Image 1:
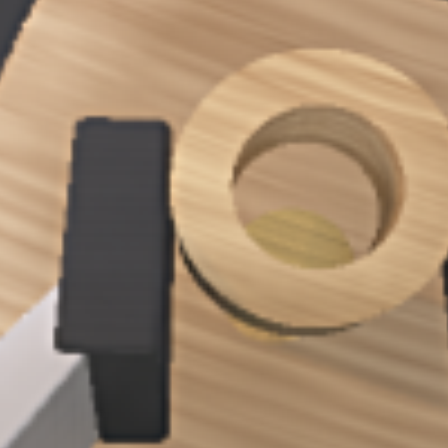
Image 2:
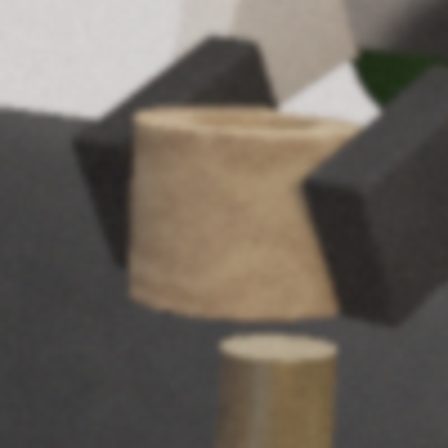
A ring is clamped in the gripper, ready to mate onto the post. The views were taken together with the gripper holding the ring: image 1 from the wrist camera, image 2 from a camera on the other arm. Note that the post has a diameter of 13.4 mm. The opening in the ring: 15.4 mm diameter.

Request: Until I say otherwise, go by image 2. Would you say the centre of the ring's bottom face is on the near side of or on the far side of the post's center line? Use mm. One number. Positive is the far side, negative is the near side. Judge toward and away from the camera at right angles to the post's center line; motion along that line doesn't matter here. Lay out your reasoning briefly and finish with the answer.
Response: Lower end at (244, 298), post at (279, 347)
Gap along the axis ≈ 6.3 mm
Pushed straight on, it lands at (242, 352)
Its miss has a component of 5.7 px to the near side
Scale that way ≈ 1.72 px/mm
Offset = 5.7 / 1.72 = 3.3 mm
=> -3.3
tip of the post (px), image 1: (291, 268)
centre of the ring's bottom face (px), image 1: (303, 214)
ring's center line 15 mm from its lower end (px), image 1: (314, 194)
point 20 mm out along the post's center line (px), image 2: (286, 178)
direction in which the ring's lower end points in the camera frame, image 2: [-0.06, 0.99, 0.16]
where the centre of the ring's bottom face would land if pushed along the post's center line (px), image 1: (299, 221)
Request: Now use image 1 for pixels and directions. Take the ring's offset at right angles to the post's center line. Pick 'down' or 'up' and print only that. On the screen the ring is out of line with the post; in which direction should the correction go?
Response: down
